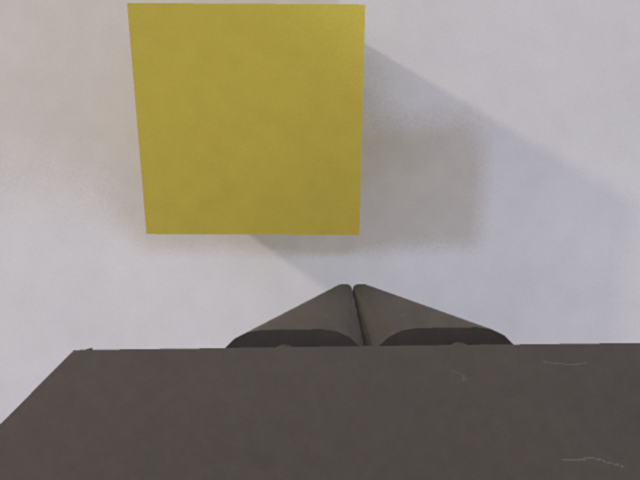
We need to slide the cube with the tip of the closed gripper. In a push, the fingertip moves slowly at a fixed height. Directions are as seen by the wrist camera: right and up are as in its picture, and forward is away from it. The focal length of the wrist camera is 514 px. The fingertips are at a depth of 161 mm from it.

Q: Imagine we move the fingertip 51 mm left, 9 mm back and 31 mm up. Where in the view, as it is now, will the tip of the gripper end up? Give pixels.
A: [182, 196]

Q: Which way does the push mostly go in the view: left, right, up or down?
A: left

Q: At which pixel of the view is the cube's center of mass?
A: [261, 121]

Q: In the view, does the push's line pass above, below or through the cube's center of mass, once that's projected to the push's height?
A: Below it

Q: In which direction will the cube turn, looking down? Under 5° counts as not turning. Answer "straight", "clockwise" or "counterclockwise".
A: clockwise

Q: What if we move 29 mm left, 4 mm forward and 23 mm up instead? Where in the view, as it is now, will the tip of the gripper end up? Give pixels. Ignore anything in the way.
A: [261, 226]

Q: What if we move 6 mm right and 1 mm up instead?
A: [369, 296]

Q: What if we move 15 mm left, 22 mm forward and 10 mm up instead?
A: [307, 263]

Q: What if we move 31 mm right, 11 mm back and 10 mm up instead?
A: [460, 270]

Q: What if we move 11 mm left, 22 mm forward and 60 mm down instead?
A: [316, 460]

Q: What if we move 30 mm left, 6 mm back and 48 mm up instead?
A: [252, 142]

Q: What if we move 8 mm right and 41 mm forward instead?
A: [365, 287]
